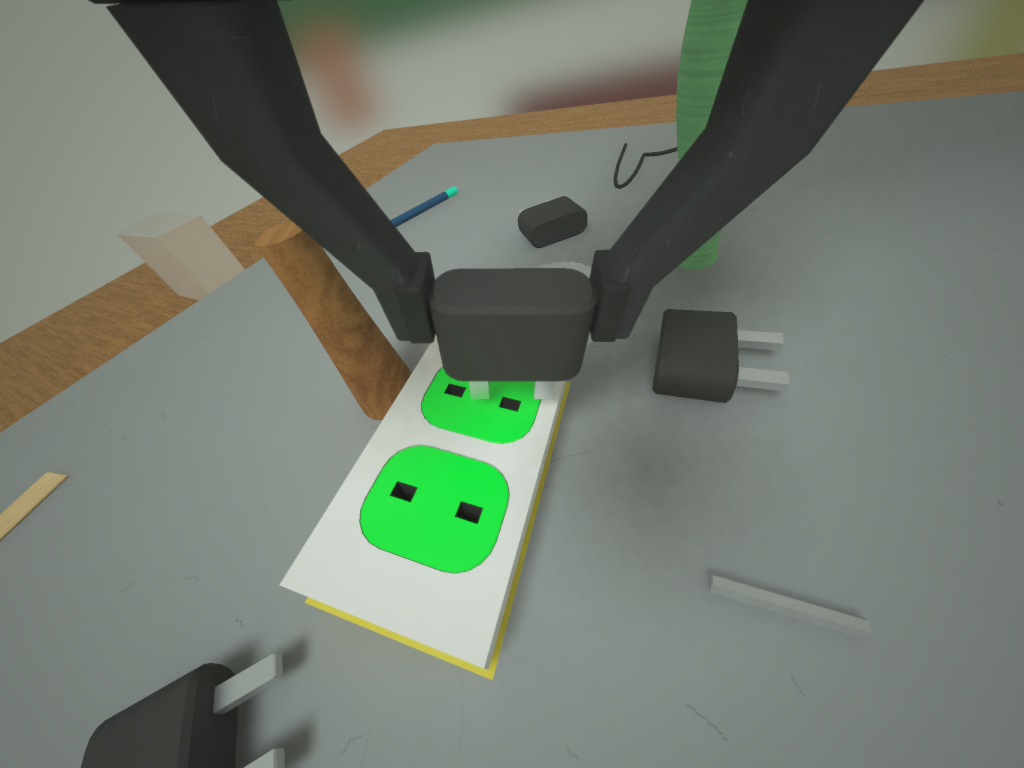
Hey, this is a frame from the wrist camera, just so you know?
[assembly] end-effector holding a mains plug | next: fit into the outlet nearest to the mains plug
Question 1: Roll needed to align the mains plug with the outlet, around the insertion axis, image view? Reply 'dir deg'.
cw 17
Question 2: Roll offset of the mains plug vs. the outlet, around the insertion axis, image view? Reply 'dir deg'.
ccw 17
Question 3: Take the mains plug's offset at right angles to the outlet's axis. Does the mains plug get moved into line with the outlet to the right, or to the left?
left
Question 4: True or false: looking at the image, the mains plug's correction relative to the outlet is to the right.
False
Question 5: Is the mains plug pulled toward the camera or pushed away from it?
pulled
